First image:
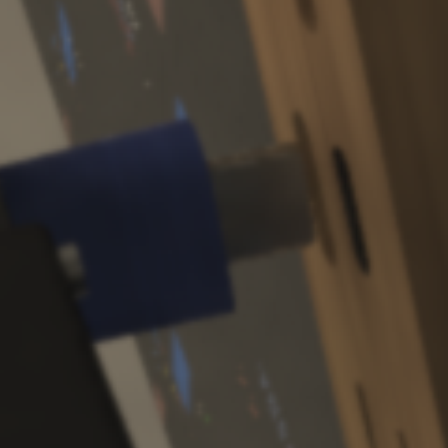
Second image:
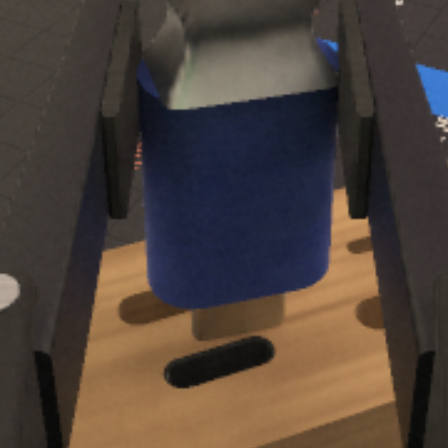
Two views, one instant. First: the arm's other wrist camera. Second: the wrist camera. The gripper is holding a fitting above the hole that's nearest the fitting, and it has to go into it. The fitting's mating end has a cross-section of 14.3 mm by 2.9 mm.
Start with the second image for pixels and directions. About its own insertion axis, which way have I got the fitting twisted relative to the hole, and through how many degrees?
Clockwise, through 6 degrees.

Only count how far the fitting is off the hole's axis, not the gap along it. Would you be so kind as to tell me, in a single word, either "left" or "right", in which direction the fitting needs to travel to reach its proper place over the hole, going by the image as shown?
left

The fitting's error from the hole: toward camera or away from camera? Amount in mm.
Away from camera, 2.4 mm.

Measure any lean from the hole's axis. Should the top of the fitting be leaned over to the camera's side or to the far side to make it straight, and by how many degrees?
To the camera's side, 2 degrees.

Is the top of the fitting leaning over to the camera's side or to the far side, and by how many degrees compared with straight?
To the far side, 2 degrees.

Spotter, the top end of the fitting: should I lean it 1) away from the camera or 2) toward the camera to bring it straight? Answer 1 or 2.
2

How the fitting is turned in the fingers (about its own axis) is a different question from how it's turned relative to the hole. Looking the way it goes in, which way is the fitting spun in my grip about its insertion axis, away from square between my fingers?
Counterclockwise

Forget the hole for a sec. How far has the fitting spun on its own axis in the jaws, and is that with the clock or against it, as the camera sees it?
16 degrees against the clock
